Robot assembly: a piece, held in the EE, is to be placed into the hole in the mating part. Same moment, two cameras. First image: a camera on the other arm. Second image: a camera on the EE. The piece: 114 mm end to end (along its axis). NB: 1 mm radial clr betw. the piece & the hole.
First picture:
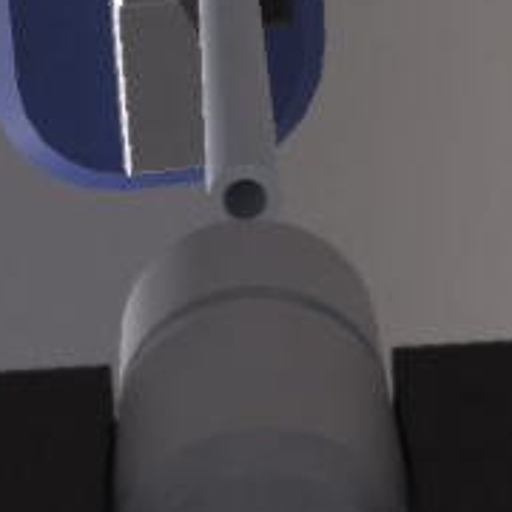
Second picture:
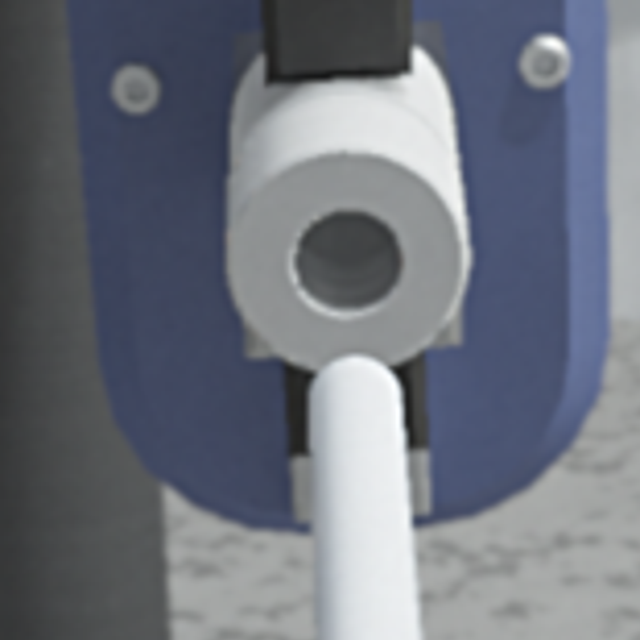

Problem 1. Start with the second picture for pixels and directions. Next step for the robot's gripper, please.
It's lined up and straight, so slide it straight in.
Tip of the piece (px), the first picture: (245,199)
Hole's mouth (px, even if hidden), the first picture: (249,333)
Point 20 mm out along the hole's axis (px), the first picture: (242,226)
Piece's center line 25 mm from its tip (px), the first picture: (236,97)
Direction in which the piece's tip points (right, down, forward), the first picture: [-0.01, 0.37, -0.93]
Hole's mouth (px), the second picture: (347,262)
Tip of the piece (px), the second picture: (354,400)
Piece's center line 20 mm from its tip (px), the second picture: (360,521)
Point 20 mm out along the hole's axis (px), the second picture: (352,364)
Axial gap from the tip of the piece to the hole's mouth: 25.5 mm
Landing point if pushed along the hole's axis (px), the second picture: (347,267)
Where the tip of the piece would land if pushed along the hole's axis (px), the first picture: (254,333)
